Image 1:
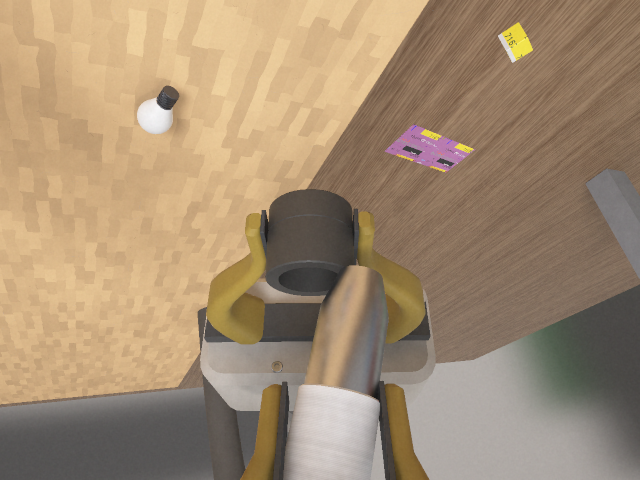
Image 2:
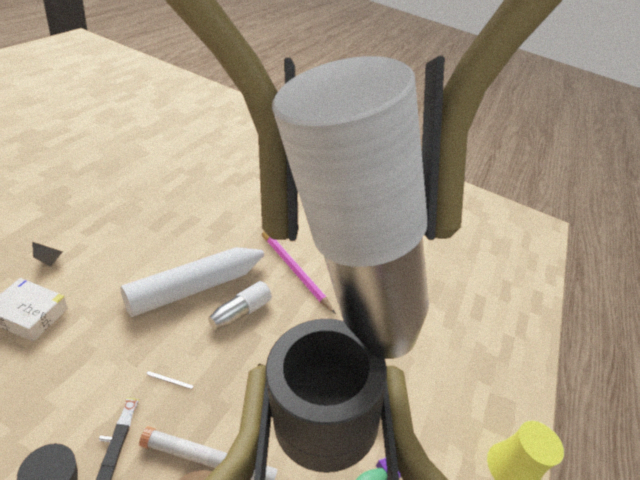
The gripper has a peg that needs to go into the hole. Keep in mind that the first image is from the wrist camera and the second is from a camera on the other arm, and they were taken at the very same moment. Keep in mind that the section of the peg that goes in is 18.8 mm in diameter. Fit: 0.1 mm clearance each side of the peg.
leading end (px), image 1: [361, 275]
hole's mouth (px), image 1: [310, 280]
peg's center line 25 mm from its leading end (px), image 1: [345, 362]
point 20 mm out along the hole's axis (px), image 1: [309, 347]
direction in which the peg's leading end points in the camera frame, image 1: [0.20, -0.87, 0.45]
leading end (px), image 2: [390, 335]
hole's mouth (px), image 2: [326, 365]
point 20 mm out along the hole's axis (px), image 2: [325, 306]
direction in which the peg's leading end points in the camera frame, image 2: [0.22, 0.73, 0.65]
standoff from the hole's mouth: 1 mm
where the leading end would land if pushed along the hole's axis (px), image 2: [389, 339]
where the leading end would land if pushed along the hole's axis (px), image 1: [360, 270]
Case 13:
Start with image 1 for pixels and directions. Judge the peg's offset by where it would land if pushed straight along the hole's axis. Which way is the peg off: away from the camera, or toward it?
toward
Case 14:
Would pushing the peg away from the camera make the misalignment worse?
No
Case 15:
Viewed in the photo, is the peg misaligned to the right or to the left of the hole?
Right
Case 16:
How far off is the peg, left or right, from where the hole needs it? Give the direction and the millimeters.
15 mm right
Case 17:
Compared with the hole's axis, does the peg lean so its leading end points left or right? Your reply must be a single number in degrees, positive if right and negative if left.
12
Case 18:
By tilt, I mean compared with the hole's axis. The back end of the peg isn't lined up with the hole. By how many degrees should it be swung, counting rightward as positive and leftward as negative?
+12°
